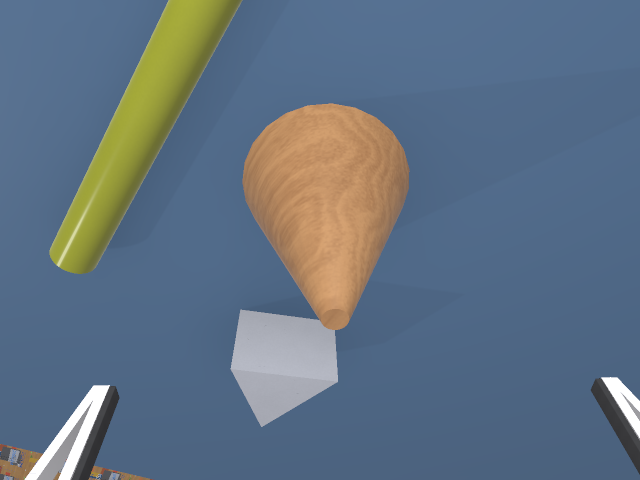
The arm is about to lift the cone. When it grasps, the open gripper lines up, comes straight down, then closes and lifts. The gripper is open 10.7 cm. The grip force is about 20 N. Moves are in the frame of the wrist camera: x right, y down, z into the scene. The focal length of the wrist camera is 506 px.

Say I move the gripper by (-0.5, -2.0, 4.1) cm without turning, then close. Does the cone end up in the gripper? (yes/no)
yes

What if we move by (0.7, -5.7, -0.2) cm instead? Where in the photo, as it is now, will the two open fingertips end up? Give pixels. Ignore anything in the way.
(147, 135) and (629, 131)

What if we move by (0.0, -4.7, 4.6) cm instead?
(176, 198) and (514, 195)

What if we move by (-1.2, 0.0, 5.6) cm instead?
(148, 341) and (467, 336)

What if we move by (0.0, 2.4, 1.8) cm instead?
(145, 464) and (554, 456)

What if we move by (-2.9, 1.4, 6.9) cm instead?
(115, 373) and (411, 368)
